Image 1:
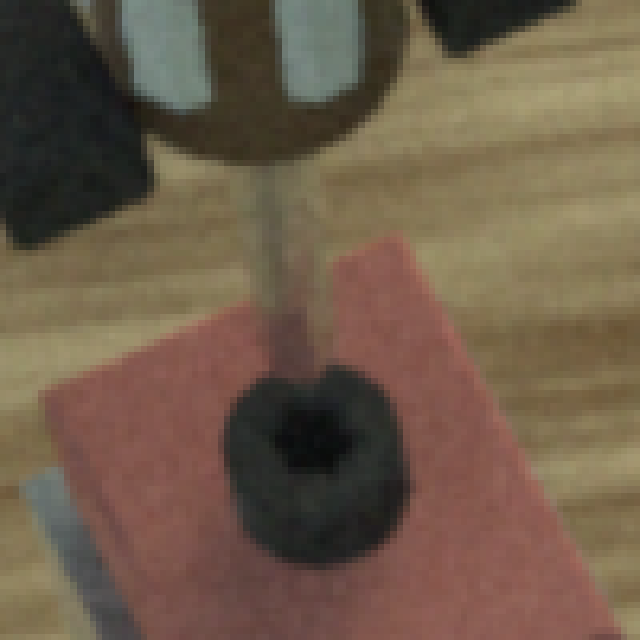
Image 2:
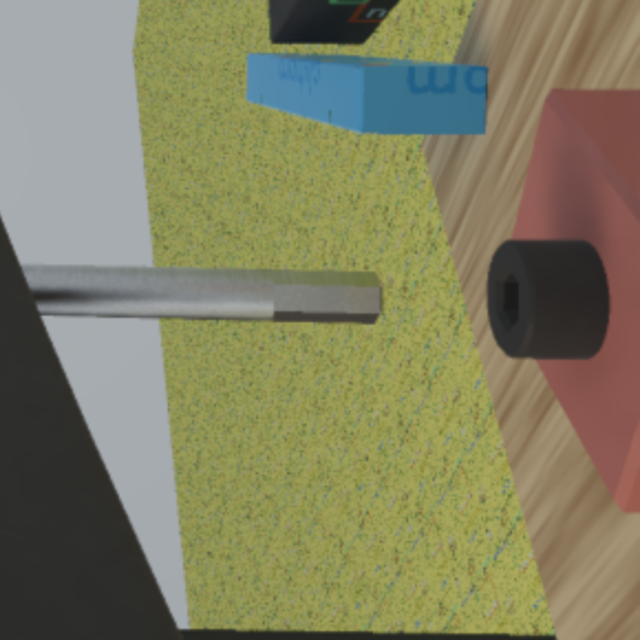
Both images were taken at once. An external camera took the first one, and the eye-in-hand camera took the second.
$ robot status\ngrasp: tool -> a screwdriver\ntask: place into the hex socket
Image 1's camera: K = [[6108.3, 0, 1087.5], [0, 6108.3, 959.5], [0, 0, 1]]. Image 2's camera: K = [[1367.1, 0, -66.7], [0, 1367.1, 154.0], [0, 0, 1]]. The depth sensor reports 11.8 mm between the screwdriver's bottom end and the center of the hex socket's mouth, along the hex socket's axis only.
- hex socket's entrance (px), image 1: (311, 437)
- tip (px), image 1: (299, 349)
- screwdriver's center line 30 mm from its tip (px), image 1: (264, 109)
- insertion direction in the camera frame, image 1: [-0.01, 0.39, 0.92]
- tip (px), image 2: (378, 297)
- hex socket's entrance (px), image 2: (506, 298)
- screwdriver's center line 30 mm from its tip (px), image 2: (58, 290)
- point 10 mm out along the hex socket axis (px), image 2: (398, 297)
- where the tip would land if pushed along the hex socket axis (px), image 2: (504, 299)
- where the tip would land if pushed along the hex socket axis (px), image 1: (319, 440)
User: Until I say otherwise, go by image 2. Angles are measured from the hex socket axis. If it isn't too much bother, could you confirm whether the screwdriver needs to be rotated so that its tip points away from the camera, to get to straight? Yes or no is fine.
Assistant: Yes
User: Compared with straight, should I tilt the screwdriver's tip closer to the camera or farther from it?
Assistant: Farther from the camera.
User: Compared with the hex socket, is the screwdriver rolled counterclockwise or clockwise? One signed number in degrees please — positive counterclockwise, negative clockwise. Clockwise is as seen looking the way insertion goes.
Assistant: 0
